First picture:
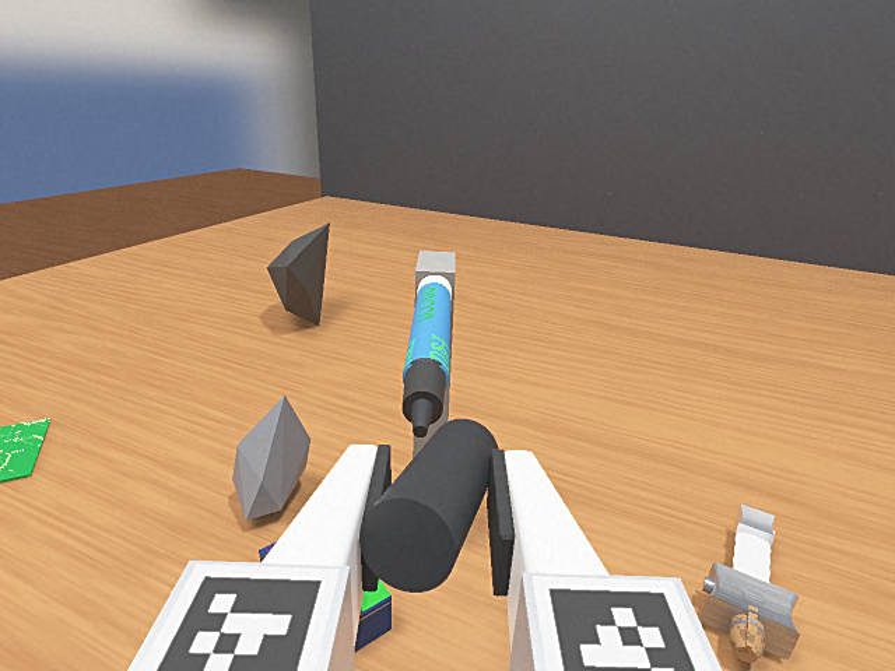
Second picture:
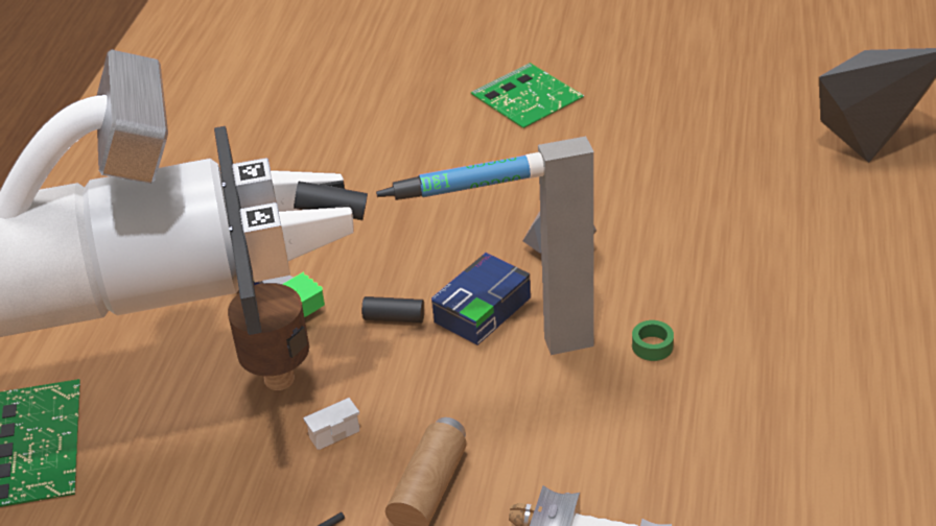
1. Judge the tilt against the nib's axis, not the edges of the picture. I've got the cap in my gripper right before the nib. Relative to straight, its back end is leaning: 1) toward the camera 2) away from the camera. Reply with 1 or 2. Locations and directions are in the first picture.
1

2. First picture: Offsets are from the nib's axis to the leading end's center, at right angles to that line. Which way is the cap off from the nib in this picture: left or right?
right

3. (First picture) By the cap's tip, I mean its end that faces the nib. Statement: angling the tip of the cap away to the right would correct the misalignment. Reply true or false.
false

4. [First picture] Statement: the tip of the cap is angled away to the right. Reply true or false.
true

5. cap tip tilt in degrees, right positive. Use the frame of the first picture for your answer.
15

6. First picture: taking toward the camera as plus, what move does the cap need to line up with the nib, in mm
-1 mm
